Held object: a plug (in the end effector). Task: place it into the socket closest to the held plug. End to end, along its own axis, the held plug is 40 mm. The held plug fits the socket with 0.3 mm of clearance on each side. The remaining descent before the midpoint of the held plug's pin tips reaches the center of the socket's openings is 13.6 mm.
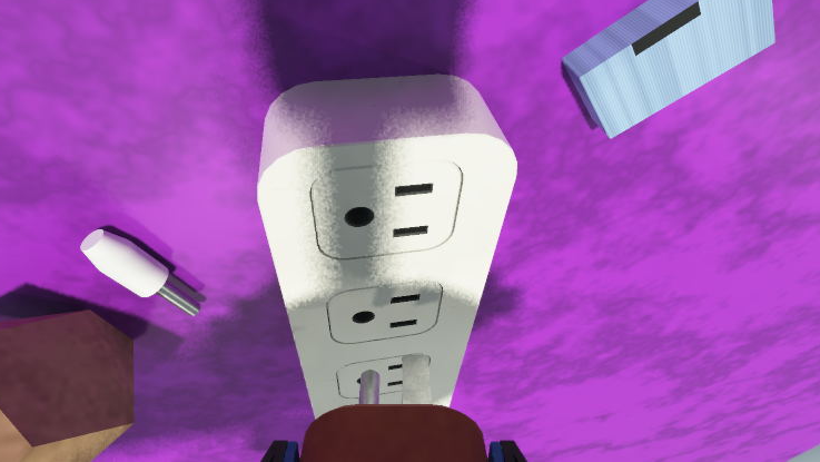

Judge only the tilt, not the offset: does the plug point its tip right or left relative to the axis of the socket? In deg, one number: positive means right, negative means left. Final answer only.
8
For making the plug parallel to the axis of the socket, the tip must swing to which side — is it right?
No
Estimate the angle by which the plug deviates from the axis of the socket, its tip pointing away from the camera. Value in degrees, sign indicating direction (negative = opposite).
19
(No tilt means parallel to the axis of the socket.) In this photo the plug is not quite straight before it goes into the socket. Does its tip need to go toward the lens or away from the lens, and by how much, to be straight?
Toward the lens, 19°
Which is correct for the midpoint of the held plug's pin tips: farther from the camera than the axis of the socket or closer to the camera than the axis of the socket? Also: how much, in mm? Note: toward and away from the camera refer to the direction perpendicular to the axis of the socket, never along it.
Farther, 5.5 mm
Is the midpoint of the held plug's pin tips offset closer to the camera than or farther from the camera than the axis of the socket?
Farther
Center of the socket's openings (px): [385, 314]
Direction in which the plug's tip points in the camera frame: [0.00, -0.39, 0.92]
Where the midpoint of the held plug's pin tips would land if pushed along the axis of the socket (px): [385, 324]
